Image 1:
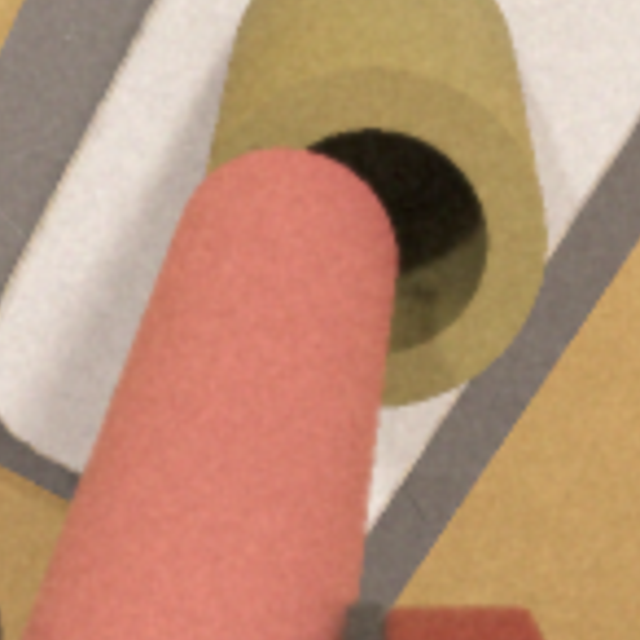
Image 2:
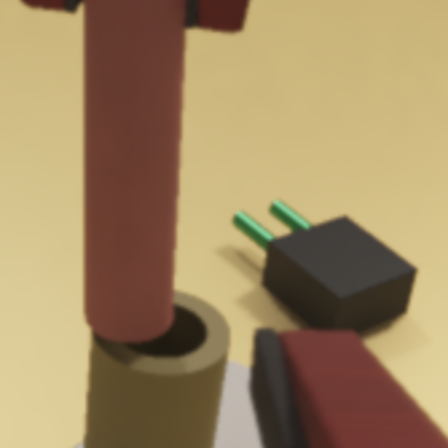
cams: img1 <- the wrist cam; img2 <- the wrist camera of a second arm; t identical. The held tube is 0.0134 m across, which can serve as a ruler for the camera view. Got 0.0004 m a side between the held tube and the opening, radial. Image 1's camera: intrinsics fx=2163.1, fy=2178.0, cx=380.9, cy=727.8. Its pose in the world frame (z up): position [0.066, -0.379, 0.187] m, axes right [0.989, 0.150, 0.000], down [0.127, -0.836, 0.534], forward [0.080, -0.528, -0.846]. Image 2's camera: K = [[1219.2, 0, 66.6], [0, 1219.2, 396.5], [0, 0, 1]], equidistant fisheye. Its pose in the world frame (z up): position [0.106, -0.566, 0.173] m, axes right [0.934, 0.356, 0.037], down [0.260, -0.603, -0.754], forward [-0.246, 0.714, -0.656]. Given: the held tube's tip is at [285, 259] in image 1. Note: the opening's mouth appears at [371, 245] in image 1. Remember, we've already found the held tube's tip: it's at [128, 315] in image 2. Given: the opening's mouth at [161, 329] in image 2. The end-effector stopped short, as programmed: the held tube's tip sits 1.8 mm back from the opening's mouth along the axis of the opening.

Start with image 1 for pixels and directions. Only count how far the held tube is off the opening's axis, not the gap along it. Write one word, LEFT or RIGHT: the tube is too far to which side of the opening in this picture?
LEFT
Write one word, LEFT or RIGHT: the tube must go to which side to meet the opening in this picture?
RIGHT
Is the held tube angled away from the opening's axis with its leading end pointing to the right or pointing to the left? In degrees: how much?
right, 3°
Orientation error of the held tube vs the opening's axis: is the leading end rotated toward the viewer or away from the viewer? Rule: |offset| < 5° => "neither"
neither
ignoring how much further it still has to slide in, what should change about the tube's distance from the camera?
make it closer
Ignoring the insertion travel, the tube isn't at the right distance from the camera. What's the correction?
Bring it closer to the camera.
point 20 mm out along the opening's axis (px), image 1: [369, 377]
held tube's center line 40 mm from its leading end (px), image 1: [208, 576]
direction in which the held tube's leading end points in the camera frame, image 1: [0.05, -0.53, 0.85]
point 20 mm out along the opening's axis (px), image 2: [173, 217]
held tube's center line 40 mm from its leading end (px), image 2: [134, 72]
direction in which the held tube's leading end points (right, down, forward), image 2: [0.01, 0.76, 0.65]
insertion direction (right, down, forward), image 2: [-0.04, 0.75, 0.66]
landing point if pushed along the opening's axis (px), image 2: [127, 324]
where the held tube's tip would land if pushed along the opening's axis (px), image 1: [286, 249]
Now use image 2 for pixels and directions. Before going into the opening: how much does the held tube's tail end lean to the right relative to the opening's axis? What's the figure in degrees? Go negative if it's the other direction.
-3
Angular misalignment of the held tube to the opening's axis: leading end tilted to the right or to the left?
right
